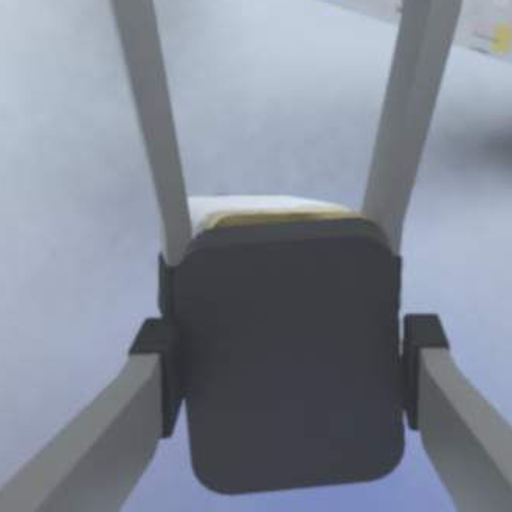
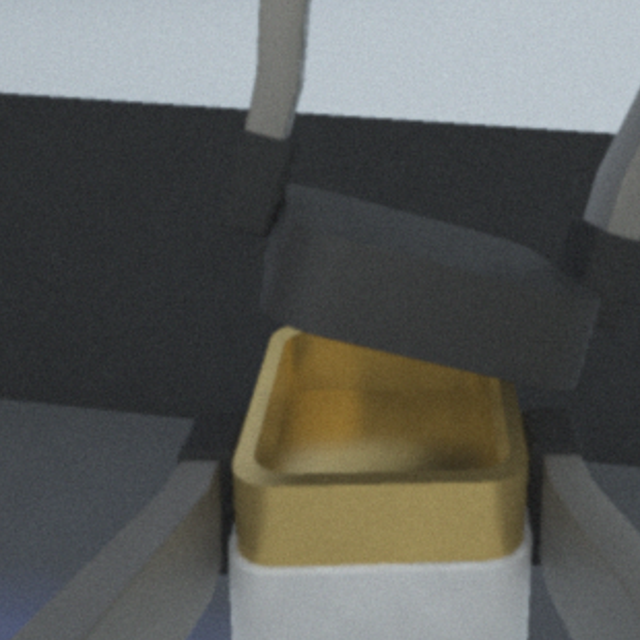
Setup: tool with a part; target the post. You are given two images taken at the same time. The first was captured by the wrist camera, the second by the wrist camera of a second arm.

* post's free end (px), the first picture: x=293, y=320
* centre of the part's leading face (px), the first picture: x=294, y=340
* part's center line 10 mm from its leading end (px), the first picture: x=293, y=360
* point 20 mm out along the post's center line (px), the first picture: x=315, y=336
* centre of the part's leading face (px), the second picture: x=405, y=315
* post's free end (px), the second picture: x=386, y=391
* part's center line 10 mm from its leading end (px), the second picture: x=422, y=259
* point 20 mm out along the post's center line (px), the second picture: x=387, y=282
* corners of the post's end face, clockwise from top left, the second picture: x=275, y=323, x=502, y=322, x=532, y=481, x=225, y=487
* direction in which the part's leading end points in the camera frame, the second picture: [-0.28, 0.96, 0.02]
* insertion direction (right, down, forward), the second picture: [-0.04, 0.96, 0.27]
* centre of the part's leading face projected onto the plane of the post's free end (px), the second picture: x=405, y=385
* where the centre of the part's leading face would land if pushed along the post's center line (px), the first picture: x=281, y=330
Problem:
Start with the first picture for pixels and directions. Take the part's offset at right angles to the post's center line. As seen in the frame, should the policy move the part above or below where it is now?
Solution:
Above
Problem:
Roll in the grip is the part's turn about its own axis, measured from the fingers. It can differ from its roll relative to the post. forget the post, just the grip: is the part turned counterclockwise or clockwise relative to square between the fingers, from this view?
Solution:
counterclockwise
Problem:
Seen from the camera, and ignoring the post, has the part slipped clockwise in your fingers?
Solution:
No
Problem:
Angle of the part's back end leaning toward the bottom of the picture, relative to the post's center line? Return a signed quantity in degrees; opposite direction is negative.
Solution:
13
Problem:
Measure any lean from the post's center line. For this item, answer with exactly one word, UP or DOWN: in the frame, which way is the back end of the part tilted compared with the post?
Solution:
DOWN
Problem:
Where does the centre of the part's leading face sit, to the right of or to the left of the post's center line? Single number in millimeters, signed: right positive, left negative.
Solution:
-3.1
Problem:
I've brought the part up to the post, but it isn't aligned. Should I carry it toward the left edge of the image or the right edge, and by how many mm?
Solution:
The right edge, 3.1 mm
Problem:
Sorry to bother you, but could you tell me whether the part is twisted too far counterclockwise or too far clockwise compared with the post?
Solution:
Counterclockwise
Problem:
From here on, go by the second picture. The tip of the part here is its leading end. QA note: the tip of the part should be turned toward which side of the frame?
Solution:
Right
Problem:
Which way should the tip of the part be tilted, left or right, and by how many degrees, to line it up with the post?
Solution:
Right, 16 degrees
